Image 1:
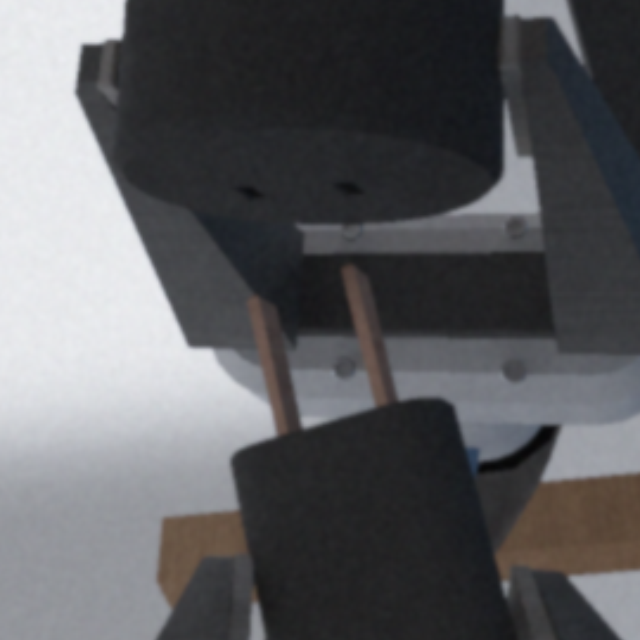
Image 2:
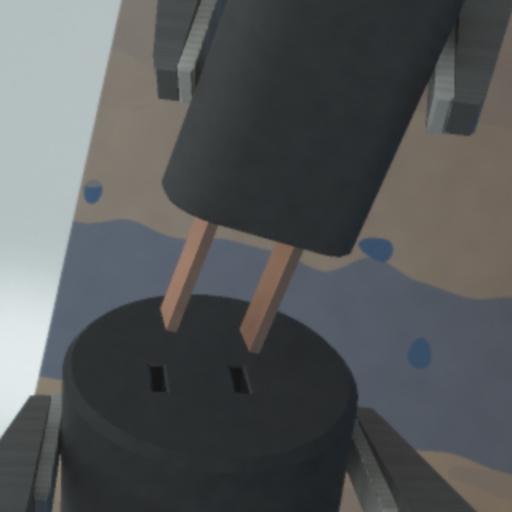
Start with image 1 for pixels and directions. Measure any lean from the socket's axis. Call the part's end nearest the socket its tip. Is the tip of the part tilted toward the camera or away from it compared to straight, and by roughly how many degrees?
Away from the camera, 8°

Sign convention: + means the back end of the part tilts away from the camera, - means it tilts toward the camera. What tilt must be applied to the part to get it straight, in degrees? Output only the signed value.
+8

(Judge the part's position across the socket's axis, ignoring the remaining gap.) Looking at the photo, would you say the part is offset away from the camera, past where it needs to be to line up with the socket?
Yes

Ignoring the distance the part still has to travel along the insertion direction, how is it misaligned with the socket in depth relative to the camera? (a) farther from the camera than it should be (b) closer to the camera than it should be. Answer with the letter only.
a

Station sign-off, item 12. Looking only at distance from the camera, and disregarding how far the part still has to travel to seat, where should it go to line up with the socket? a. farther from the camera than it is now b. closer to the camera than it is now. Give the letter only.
b

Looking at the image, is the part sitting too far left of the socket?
No

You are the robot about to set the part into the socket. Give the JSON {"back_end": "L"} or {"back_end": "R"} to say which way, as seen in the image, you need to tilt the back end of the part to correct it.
{"back_end": "L"}
